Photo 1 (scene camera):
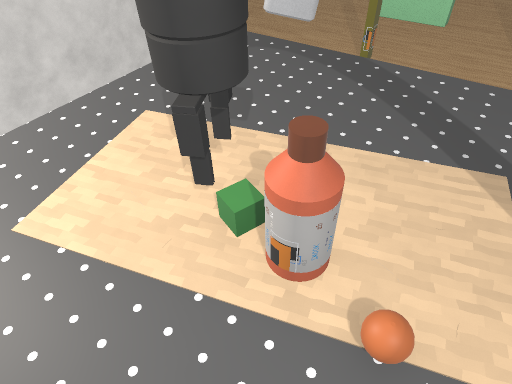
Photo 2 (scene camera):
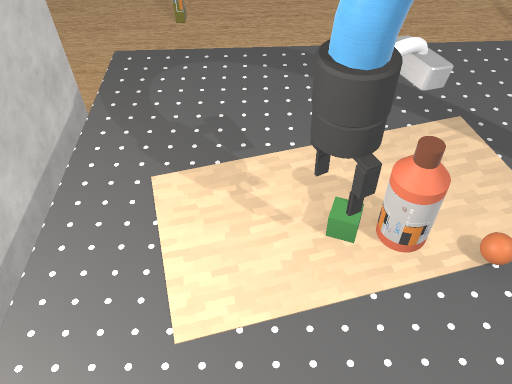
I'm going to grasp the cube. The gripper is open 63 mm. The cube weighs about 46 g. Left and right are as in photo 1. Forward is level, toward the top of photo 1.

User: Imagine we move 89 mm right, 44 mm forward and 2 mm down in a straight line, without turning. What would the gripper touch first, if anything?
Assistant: Nothing
